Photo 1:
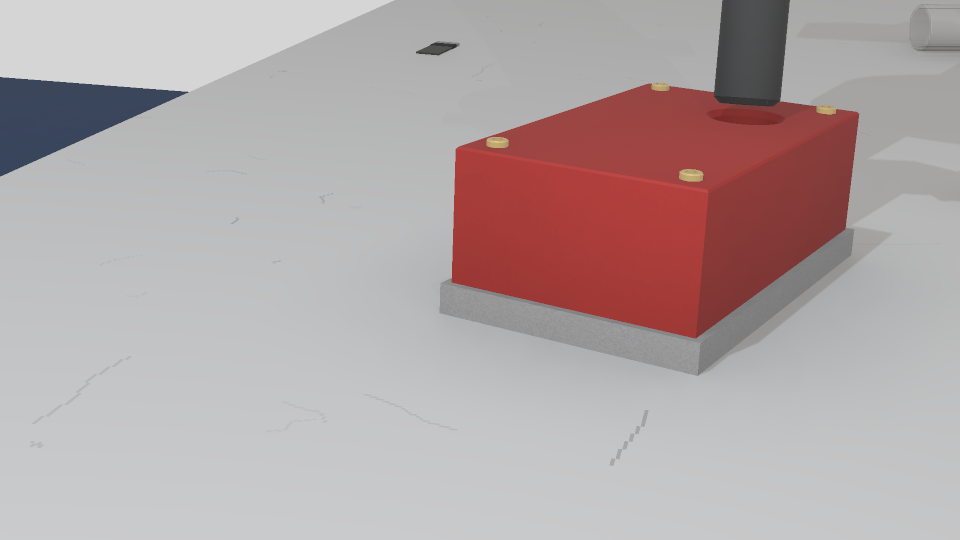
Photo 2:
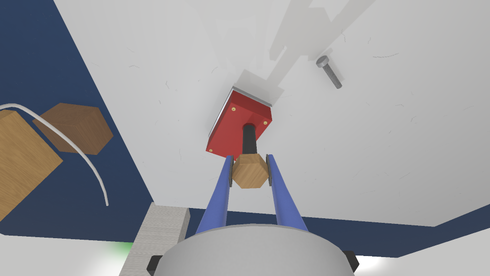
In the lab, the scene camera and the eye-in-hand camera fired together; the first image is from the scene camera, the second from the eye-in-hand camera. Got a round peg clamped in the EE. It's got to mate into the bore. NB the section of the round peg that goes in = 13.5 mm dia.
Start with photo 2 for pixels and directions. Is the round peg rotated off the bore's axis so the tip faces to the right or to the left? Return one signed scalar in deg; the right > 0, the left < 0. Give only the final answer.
-1.3
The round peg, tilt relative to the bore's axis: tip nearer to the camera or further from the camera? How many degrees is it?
further, 11.9°
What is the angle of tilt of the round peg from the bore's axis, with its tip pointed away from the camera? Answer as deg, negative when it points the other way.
11.9
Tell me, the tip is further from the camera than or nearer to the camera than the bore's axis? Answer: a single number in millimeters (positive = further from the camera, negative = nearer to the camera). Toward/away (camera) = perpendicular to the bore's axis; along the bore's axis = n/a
0
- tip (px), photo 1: [746, 104]
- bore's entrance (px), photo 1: [745, 116]
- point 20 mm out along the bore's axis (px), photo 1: [755, 18]
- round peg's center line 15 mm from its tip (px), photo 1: [753, 30]
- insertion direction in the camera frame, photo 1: [-0.03, 0.95, 0.31]
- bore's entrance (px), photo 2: [249, 128]
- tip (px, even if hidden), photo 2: [249, 129]
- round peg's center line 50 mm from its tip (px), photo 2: [249, 157]
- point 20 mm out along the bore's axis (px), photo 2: [248, 140]
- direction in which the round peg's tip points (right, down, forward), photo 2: [-0.01, -0.51, 0.86]
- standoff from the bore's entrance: 2 mm
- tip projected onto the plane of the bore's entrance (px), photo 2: [249, 128]
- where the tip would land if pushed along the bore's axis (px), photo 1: [745, 116]
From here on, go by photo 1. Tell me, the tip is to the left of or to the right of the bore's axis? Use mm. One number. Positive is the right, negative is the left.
0
